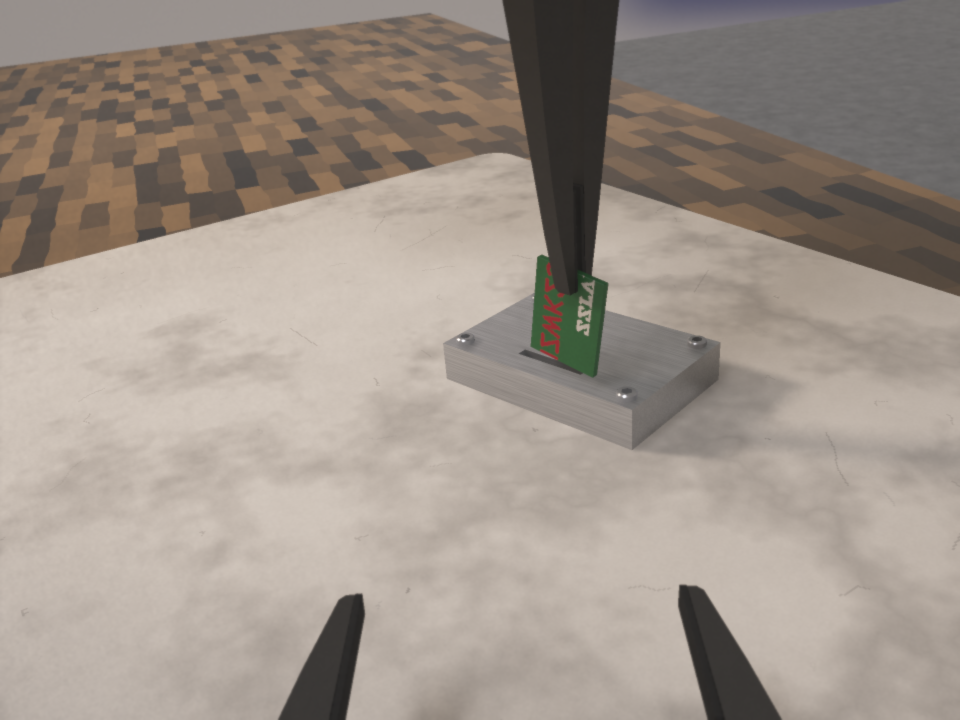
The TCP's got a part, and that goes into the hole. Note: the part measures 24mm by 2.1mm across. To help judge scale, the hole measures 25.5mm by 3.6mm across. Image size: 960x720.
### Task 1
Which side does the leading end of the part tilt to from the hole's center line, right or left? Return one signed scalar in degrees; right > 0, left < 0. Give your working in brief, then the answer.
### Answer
Leading end at (563, 361)
20 mm back along its center line: (568, 305)
If it were straight, that would be at (560, 301)
The difference has a component of 7.6 px right
At about 3.41 px/mm, that's 7.6 / 3.41 = 2.2 mm
Its top leans asin(2.2 / 20) = 6° that way, so its leading end points left
Final answer: -6
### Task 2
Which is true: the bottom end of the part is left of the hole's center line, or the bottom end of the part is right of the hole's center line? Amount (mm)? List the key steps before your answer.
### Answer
Leading end at (563, 361), hole at (552, 361)
Gap along the axis ≈ 6.9 mm
Pushed straight in, it lands at (563, 380)
Its miss has a component of 10.9 px right
Scale that way ≈ 3.18 px/mm
Offset = 10.9 / 3.18 = 3.4 mm
Final answer: Right, 3.4 mm
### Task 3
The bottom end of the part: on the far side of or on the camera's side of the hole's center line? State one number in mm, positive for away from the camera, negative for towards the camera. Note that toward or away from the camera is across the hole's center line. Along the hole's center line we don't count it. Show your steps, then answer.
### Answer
Leading end at (563, 361), hole at (552, 361)
Gap along the axis ≈ 6.9 mm
Pushed straight in, it lands at (563, 380)
Its miss has a component of 19.3 px towards the camera
Scale that way ≈ 1.53 px/mm
Offset = 19.3 / 1.53 = 12.6 mm
Final answer: -12.6
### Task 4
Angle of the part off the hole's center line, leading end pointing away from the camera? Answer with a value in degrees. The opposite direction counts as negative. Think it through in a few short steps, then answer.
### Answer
If it were straight, the part would be seen about 62° from end-on
It's seen about 56° from end-on
Its top leans 62 - 56 = 6° towards the camera, so its leading end points away from the camera
Final answer: +6
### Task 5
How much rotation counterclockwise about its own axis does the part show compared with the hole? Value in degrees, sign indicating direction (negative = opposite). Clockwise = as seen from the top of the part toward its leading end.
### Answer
0
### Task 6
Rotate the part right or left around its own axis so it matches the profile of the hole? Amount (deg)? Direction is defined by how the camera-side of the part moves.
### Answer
0°
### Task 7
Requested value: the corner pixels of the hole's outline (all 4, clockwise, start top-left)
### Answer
(518, 353), (525, 349), (587, 370), (580, 374)
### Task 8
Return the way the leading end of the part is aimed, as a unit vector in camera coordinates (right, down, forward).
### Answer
[-0.03, 0.82, 0.57]
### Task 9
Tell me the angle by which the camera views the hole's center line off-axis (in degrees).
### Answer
62°
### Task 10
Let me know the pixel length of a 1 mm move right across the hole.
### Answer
3.1
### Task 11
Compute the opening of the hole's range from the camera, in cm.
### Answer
29.3 cm
